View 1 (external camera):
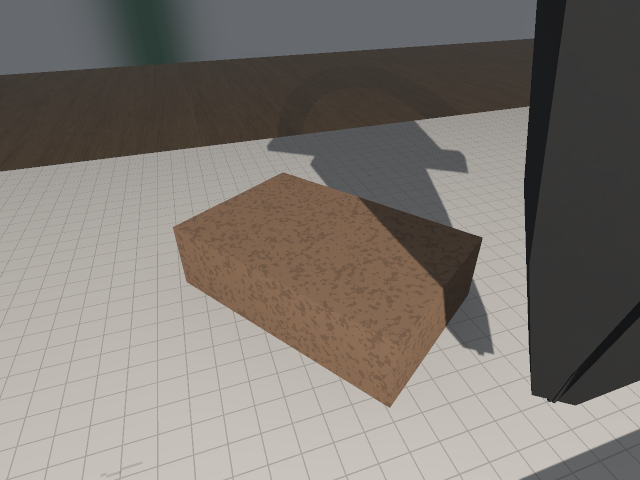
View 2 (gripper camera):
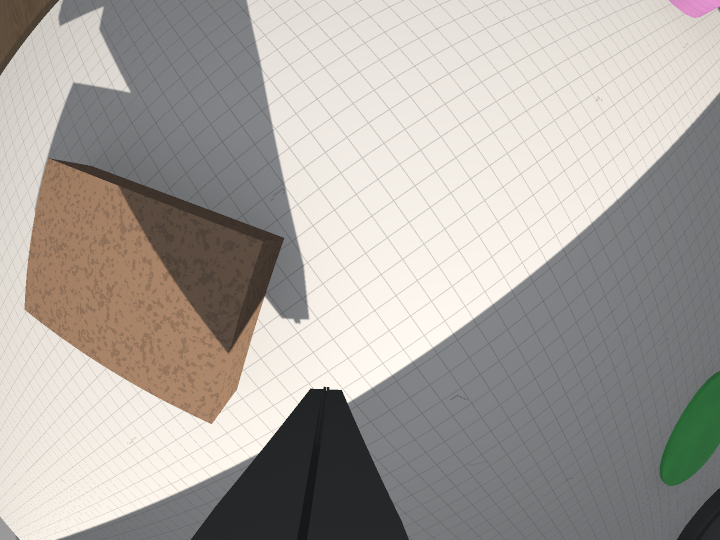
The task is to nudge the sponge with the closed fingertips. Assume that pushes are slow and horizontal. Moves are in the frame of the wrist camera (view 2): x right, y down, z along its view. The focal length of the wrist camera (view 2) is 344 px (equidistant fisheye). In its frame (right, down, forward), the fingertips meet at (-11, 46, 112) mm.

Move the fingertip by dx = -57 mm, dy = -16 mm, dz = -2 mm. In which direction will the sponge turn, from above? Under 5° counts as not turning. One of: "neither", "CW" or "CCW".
CW

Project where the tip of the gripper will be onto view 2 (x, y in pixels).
(170, 352)

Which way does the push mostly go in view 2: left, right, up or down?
left

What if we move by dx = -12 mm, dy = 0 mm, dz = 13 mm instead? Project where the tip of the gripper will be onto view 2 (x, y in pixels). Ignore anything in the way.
(299, 390)

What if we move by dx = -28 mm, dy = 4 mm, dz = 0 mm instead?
(250, 410)
